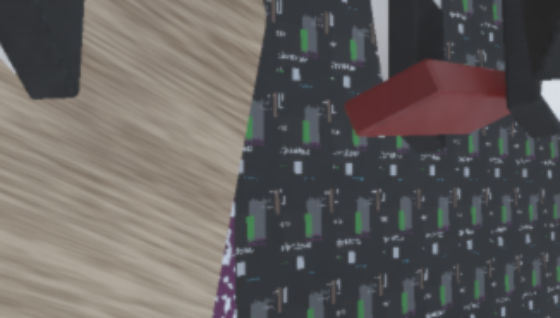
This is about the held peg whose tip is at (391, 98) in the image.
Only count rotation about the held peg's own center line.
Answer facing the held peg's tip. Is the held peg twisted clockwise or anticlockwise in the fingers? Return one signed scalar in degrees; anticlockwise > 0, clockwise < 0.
18
